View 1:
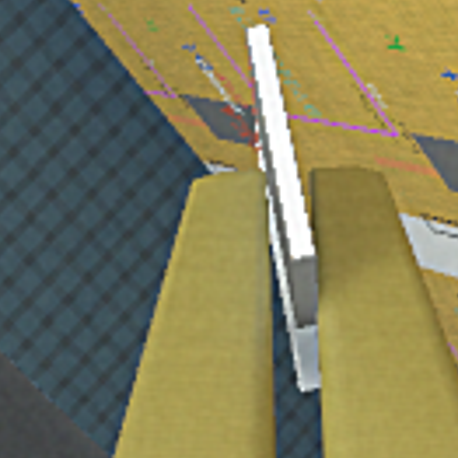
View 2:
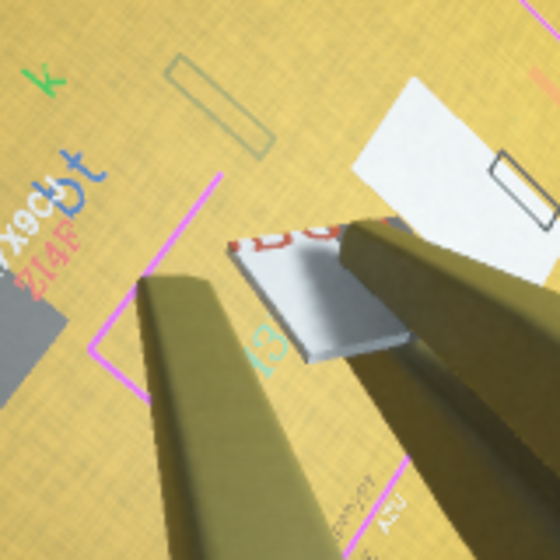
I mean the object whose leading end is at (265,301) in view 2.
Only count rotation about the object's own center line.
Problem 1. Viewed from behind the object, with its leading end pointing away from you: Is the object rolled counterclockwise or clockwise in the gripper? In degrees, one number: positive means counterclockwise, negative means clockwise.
8.1

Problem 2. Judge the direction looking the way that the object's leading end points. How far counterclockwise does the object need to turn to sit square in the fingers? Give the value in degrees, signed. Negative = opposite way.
-8.1

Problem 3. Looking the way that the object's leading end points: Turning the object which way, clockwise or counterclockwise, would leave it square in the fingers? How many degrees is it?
clockwise, 8.1 deg
